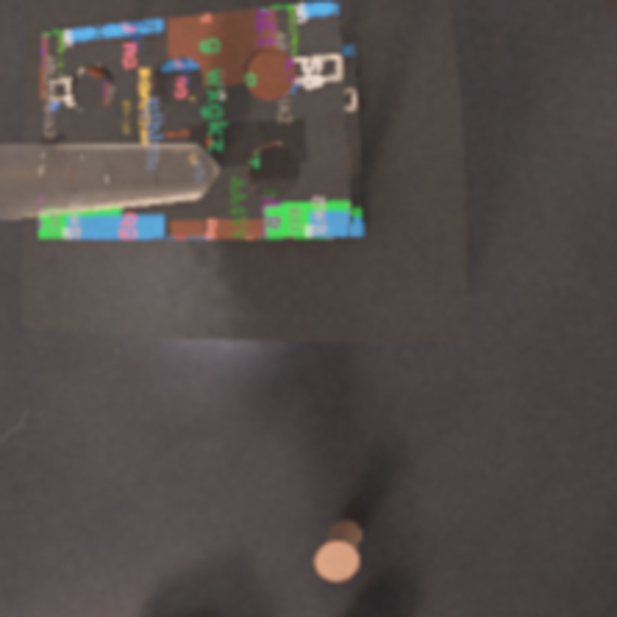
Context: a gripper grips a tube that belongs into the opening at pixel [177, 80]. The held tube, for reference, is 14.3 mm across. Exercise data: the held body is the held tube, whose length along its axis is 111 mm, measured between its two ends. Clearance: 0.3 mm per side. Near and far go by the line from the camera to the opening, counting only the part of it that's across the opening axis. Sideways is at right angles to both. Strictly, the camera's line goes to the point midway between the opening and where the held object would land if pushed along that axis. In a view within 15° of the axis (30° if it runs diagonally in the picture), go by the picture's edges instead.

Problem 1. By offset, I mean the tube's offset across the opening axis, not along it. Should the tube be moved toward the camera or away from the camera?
away from the camera
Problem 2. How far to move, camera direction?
21.7 mm away from the camera.
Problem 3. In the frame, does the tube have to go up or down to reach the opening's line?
It has to go up in the frame.
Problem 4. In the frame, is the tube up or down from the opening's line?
It's down from the line in the frame.
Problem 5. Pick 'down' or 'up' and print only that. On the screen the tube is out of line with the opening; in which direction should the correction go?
up
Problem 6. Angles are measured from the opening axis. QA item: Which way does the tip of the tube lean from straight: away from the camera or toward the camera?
The tip leans 11° toward the camera.
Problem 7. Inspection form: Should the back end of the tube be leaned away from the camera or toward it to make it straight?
The back end should be leaned 11° toward the camera.
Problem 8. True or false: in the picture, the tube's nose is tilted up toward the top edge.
True
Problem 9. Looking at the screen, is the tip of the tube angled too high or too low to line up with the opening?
Too high
